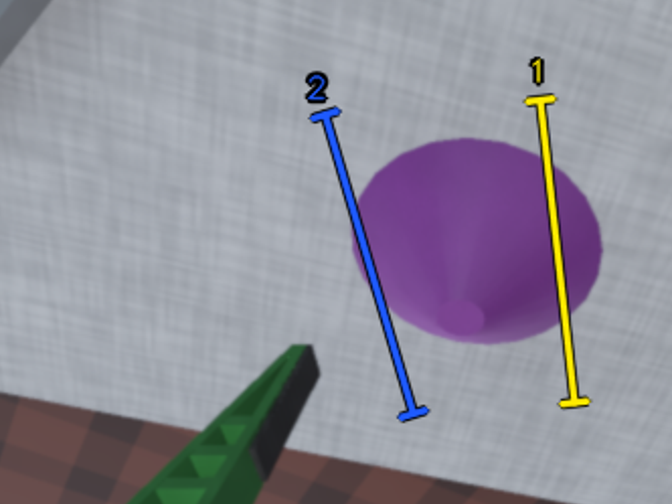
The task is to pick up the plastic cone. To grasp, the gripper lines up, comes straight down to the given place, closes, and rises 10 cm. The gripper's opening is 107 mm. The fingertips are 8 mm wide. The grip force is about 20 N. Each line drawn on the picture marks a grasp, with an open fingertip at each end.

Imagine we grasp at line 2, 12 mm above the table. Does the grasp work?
No.
